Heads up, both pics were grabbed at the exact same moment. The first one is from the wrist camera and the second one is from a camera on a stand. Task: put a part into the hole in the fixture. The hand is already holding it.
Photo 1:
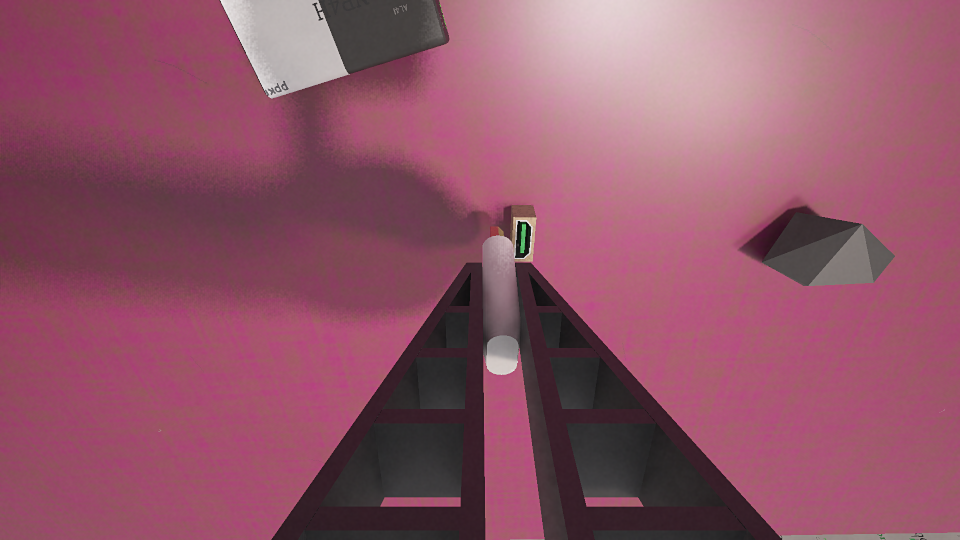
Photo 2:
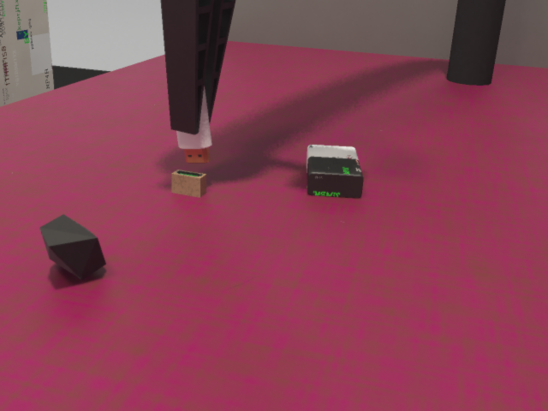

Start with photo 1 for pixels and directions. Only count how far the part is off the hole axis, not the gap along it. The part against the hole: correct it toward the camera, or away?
away
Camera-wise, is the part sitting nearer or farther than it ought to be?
nearer
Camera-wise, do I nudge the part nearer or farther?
farther
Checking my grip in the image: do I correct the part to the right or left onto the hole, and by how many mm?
Right, 9.4 mm
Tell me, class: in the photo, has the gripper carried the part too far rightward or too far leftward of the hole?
It has carried it too far leftward.
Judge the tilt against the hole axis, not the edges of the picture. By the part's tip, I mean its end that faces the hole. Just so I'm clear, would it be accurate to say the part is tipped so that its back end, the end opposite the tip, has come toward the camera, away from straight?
No
